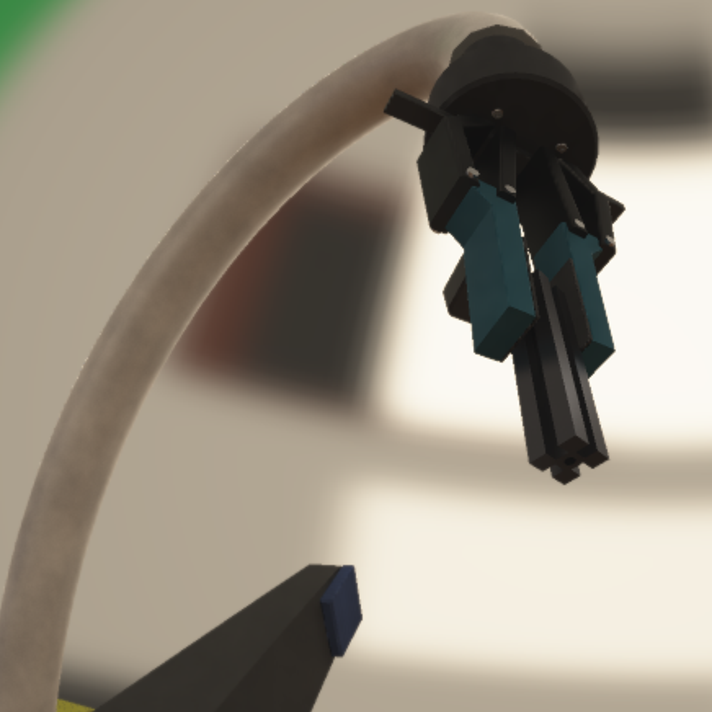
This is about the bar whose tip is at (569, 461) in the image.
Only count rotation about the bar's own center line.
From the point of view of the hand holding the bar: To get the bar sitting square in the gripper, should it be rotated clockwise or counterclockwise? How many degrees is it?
18 deg clockwise
